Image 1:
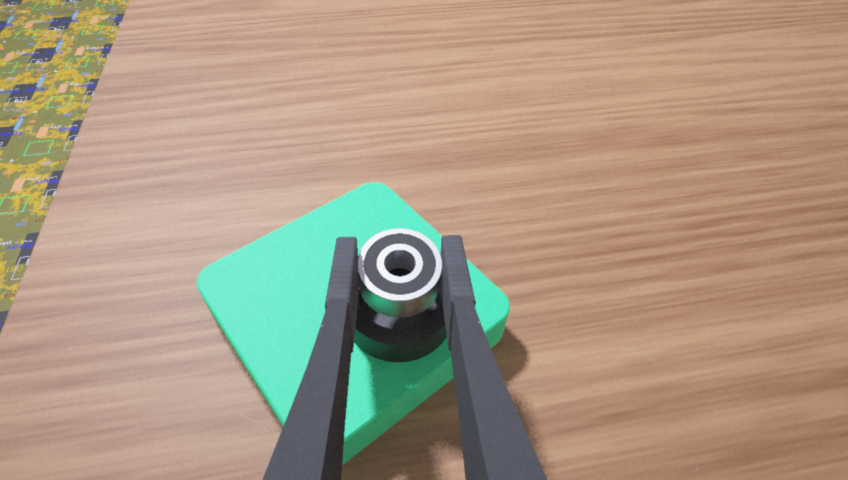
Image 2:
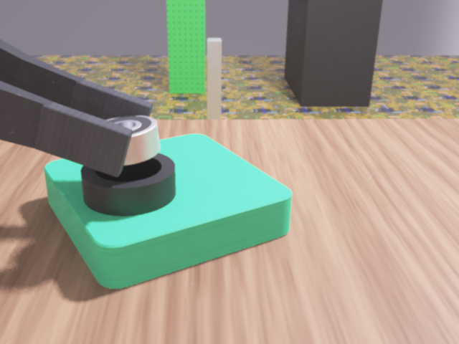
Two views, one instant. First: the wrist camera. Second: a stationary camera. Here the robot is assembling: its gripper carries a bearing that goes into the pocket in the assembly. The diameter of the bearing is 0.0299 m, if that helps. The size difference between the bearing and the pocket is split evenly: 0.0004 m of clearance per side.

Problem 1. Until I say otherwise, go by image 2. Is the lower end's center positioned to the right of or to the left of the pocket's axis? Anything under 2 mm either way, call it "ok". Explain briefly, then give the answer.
Lower end at (127, 152), pocket at (128, 167)
Gap along the axis ≈ 7.8 mm
Pushed straight in, it lands at (128, 167)
Its miss has a component of 0.4 px to the right
Scale that way ≈ 2.19 px/mm
Offset = 0.4 / 2.19 = 0.2 mm
Answer: ok
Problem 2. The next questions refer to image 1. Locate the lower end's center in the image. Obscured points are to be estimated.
(399, 280)
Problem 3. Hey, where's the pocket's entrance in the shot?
(398, 293)
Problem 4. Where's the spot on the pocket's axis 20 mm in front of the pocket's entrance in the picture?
(398, 261)
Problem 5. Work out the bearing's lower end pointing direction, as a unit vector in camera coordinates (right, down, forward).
[-0.04, 0.57, 0.82]
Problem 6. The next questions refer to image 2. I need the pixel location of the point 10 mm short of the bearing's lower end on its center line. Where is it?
(124, 131)
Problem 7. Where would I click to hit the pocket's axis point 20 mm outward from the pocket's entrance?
(125, 126)
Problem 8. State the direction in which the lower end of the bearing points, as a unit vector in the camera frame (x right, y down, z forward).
[0.09, 0.91, 0.41]
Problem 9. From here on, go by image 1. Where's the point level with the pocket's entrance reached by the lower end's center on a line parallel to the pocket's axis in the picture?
(399, 292)
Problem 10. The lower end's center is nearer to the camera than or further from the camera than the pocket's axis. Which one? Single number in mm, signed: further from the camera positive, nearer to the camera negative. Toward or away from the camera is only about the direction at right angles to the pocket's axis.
+0.3
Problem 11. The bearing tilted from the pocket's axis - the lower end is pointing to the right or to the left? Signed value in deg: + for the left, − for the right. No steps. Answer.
+1
